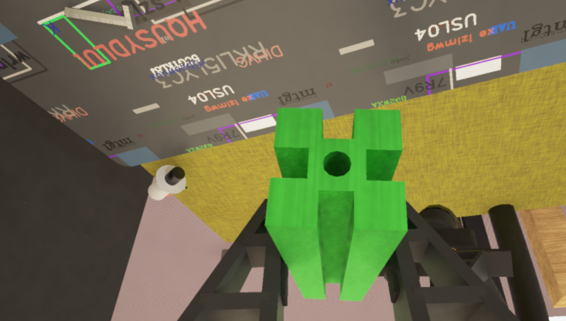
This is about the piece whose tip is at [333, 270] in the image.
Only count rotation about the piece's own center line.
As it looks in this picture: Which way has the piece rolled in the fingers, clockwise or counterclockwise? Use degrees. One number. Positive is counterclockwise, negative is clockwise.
-4.6

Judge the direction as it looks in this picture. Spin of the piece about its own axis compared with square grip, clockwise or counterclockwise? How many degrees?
Clockwise, 4.6 degrees

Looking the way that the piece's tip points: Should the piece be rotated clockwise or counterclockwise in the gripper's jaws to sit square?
Counterclockwise
